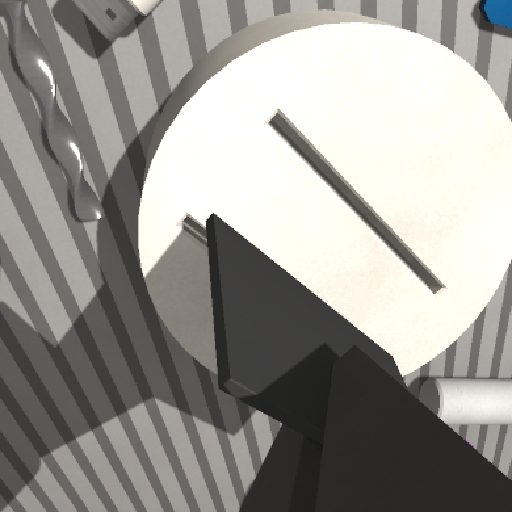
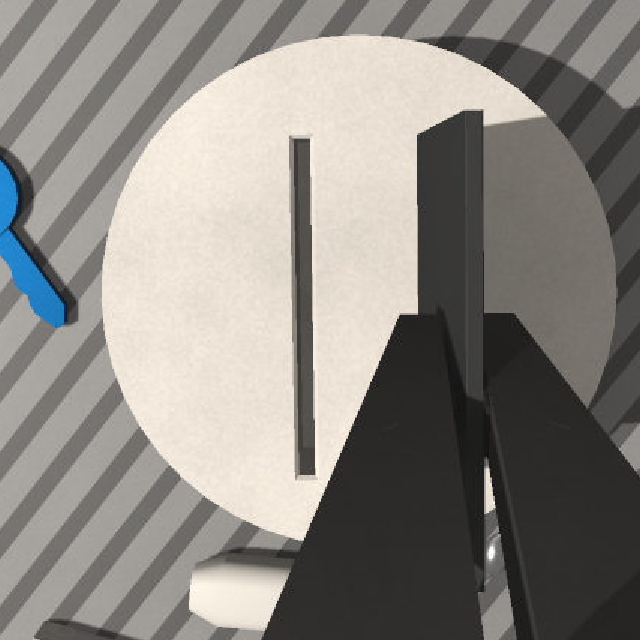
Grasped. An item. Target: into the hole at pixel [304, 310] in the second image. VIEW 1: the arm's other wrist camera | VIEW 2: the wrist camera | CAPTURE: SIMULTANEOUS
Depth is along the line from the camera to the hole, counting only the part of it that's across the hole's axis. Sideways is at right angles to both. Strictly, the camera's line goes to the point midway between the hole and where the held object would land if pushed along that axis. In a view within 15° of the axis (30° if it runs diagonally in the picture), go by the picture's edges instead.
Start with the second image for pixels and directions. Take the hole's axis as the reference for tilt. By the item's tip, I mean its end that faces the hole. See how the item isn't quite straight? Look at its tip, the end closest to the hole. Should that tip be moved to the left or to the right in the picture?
Right
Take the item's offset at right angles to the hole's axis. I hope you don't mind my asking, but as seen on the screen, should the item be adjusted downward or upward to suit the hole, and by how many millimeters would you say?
Downward, 0.7 mm
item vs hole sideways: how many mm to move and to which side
21.1 mm, left
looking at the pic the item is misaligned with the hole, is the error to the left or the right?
to the right
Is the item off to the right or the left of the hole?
It's off to the right.
